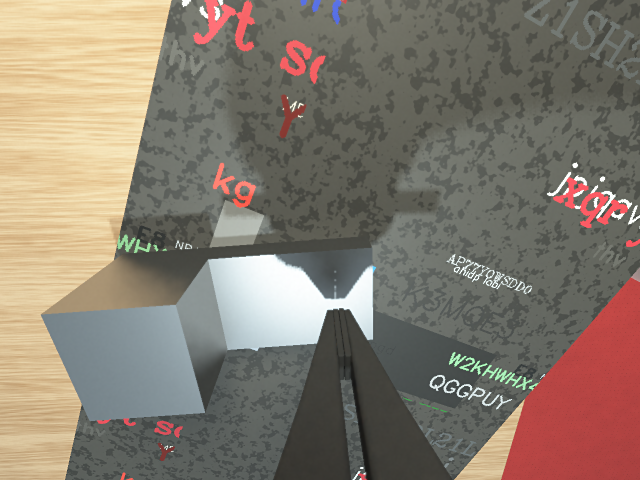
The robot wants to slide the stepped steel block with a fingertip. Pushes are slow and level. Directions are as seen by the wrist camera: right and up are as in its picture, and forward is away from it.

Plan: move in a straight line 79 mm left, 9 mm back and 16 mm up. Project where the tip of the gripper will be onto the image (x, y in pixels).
(148, 284)

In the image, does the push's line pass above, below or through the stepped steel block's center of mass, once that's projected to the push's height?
Above it

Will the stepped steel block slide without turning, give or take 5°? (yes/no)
no

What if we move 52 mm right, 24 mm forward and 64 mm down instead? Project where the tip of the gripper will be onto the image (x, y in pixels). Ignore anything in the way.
(435, 429)

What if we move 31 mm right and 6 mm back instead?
(413, 322)

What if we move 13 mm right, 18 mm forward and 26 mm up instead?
(361, 258)

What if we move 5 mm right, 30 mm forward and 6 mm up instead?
(343, 294)

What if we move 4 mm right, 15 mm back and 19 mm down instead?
(349, 376)

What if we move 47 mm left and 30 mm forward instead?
(246, 304)

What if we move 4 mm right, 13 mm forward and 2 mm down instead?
(345, 317)
